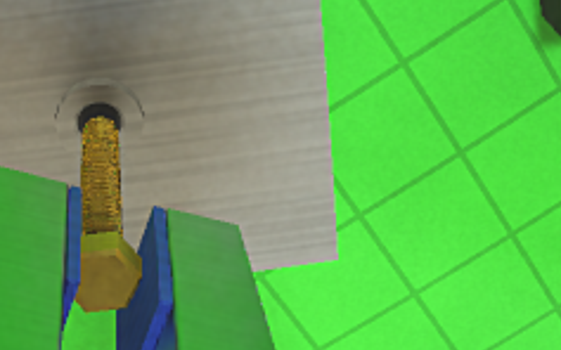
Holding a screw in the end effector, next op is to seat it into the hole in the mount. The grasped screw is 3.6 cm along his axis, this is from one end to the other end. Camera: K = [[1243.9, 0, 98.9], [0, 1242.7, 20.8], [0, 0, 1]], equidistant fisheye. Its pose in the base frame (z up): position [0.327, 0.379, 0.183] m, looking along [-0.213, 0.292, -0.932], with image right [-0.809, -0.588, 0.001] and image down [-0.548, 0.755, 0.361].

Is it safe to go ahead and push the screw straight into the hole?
Yes. It's lined up and straight, so guide it straight in.

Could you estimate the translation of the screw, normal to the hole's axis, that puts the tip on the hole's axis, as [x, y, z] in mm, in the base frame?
[-0.1, 0.3, 0.0]

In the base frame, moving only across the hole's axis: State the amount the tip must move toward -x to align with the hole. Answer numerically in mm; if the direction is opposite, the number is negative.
0

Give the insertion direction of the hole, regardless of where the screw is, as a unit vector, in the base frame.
[0.00, 0.00, -1.00]

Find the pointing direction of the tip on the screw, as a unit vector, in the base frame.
[0.00, 0.00, -1.00]
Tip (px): (100, 132)
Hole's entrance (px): (99, 124)
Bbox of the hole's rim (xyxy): [77, 104, 121, 144]
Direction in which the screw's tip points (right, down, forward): [0.00, -0.36, 0.93]
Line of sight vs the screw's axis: 27°

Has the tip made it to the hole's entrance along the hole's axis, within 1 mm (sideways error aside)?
No
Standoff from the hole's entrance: 3 mm
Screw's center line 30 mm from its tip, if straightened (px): (100, 252)
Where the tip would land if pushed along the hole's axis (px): (100, 122)
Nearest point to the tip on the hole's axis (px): (99, 134)
